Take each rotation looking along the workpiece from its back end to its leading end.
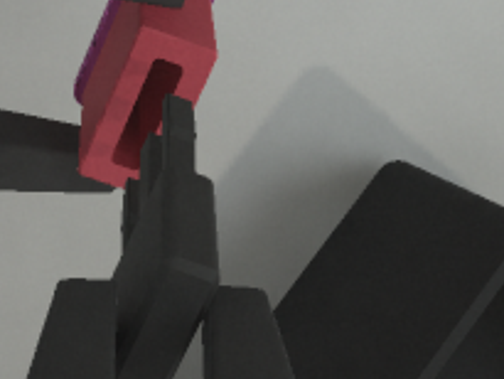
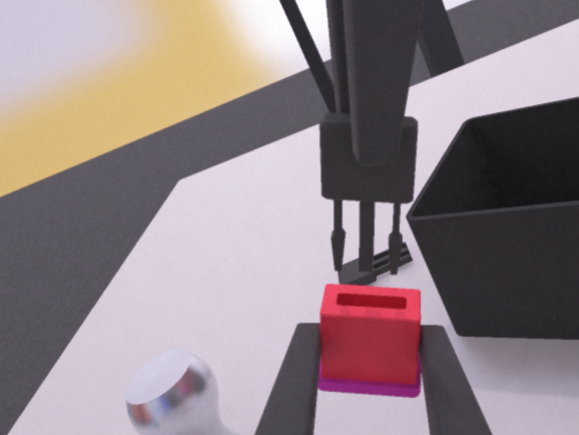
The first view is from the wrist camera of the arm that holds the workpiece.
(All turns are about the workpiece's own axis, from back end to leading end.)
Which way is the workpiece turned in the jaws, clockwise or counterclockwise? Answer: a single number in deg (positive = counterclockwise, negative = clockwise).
-19

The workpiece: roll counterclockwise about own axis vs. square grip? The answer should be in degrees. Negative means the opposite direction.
-19
